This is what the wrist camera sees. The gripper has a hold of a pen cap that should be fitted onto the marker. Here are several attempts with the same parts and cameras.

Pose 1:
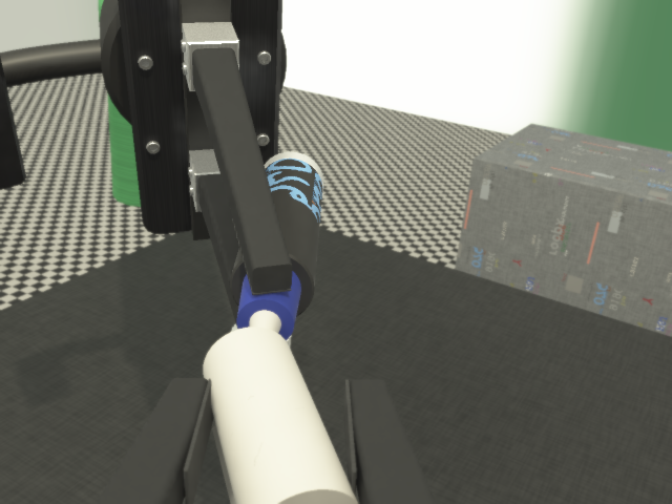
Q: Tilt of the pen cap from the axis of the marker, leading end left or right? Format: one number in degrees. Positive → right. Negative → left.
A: -19
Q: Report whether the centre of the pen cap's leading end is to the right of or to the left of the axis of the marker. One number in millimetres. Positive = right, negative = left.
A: -2.3
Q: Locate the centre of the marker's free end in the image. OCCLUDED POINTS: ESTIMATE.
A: (260, 350)
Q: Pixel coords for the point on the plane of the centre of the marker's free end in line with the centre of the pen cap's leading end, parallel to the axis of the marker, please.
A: (250, 351)
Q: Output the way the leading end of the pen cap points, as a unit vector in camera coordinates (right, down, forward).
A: [-0.30, -0.47, 0.83]

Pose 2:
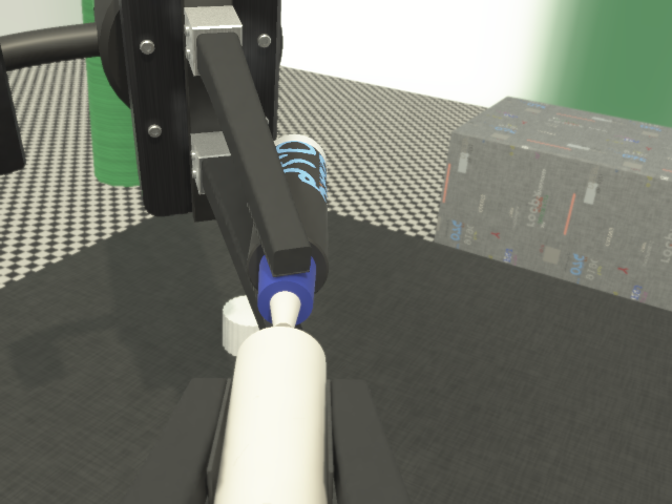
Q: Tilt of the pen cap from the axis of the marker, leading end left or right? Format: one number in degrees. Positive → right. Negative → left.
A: 0
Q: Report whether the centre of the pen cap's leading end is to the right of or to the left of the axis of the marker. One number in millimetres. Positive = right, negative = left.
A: 0.0
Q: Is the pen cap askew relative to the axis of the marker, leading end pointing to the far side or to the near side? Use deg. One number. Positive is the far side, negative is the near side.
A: 0
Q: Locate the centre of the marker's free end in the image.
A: (283, 330)
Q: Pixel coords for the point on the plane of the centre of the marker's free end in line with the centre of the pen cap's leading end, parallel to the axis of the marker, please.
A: (283, 330)
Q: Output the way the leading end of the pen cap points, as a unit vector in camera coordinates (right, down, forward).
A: [-0.01, -0.50, 0.86]
